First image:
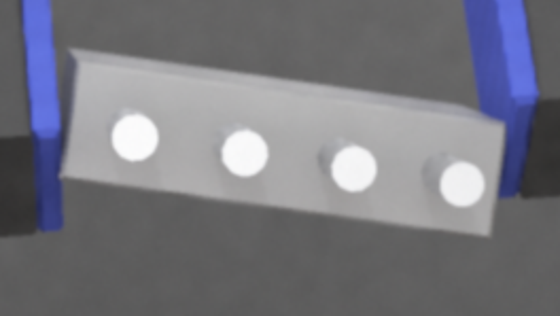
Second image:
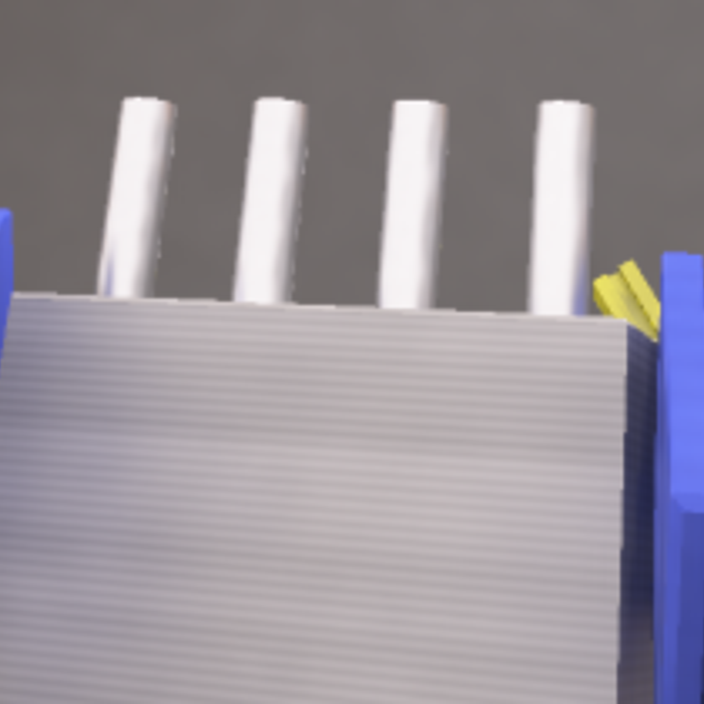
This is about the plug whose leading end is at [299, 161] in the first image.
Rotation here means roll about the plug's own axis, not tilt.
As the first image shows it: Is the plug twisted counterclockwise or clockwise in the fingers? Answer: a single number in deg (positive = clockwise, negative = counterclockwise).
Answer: 12
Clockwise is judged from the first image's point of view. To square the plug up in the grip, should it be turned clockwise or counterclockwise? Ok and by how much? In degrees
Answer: 12° counterclockwise
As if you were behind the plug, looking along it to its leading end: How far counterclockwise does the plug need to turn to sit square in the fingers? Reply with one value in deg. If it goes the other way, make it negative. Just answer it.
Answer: -12
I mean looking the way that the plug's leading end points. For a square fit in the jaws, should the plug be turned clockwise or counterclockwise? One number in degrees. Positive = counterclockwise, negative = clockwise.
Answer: -12
